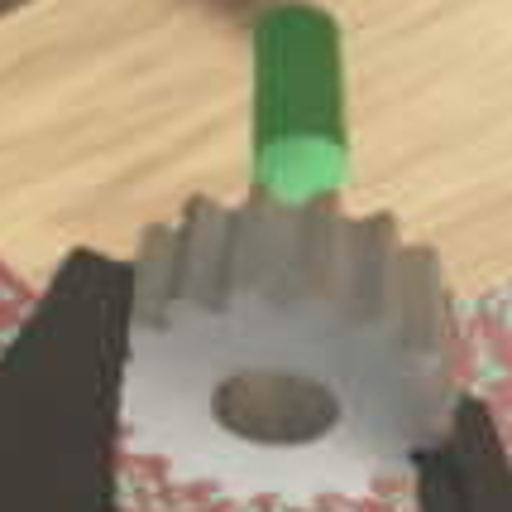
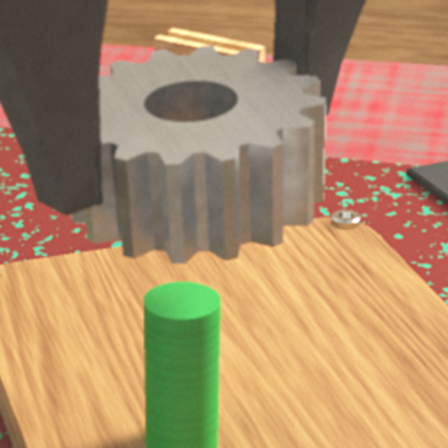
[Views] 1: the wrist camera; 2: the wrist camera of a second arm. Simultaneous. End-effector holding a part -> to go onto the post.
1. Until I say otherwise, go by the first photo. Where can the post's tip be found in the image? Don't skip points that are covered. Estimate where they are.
(300, 173)

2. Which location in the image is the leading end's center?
(285, 304)

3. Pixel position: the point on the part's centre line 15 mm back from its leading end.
(274, 404)

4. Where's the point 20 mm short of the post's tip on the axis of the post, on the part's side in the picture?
(303, 292)

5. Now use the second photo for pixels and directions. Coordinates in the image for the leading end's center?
(195, 196)

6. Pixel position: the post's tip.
(182, 299)

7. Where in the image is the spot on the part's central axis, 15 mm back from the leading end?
(191, 105)

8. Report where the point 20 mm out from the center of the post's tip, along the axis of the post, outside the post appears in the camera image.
(182, 185)

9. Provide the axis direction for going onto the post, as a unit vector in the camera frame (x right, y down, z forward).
[0.03, 0.83, 0.56]

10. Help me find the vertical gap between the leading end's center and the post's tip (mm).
19 mm

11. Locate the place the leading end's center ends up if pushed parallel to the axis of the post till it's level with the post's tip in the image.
(194, 307)

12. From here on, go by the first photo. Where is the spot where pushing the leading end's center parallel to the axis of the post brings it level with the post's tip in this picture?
(284, 189)

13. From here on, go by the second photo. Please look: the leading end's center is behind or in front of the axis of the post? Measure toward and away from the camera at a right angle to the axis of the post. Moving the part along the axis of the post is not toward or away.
in front

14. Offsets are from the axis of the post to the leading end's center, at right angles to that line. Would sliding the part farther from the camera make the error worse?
No

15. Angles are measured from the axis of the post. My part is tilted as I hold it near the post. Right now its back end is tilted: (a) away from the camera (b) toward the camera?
b

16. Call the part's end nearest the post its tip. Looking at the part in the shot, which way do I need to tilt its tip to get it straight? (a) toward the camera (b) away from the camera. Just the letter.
a

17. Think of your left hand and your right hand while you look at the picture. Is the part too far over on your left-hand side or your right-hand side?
It's too far over on the right-hand side.

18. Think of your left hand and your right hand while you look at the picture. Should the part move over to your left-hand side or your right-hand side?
It should move over to the left-hand side.
